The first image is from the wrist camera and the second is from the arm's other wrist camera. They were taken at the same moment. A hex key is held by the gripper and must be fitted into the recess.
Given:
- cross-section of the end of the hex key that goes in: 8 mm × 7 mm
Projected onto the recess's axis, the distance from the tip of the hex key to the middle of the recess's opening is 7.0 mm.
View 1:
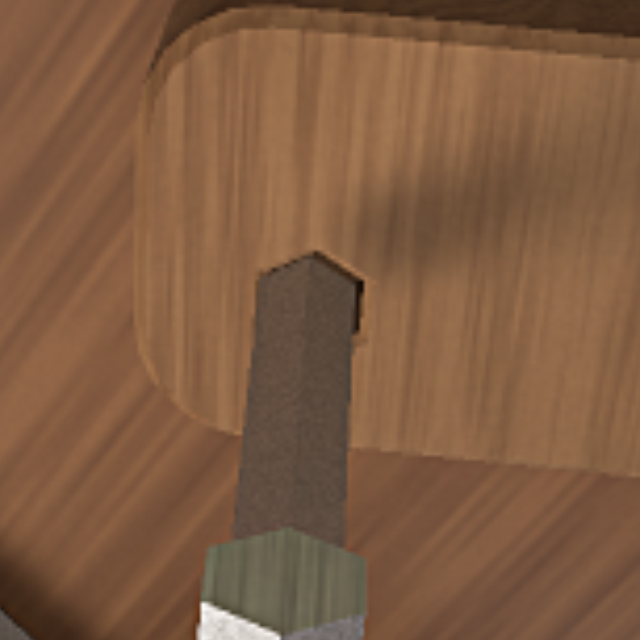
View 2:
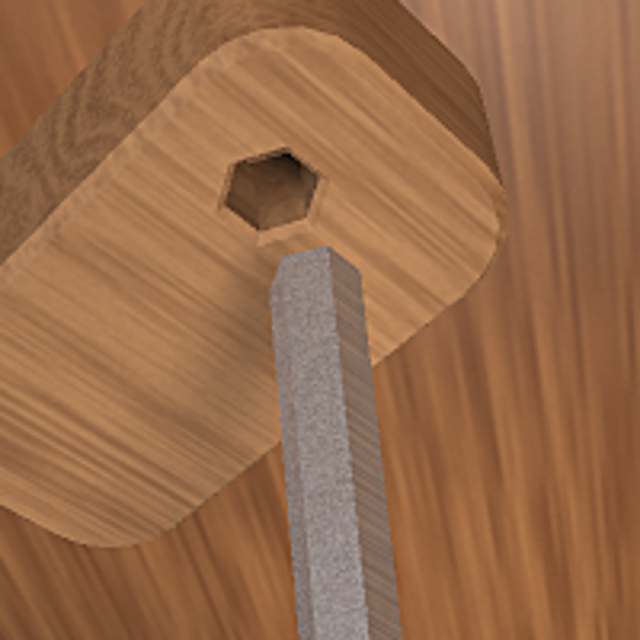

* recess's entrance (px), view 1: [312, 306]
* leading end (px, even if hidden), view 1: [305, 304]
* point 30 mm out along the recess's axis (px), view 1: [272, 525]
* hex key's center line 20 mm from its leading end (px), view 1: [294, 450]
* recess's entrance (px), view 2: [272, 197]
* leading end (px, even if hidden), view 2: [314, 277]
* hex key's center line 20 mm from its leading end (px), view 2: [332, 461]
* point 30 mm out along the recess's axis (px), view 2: [310, 461]
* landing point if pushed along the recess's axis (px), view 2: [305, 221]
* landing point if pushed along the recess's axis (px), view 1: [314, 259]

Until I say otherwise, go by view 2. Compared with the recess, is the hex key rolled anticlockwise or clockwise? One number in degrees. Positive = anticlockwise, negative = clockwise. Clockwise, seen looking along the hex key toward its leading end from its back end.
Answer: 0

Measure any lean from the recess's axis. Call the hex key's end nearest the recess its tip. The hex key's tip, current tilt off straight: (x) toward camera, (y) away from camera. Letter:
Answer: x

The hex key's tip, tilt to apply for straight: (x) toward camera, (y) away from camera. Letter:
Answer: y

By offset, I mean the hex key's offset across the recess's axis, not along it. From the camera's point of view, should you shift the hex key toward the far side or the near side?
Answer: The near side

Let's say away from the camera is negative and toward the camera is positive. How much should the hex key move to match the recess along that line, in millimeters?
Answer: +3 mm

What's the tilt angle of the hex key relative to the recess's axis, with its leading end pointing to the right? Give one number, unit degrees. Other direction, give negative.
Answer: 2

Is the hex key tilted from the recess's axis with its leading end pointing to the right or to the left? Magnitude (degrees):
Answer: 2° right
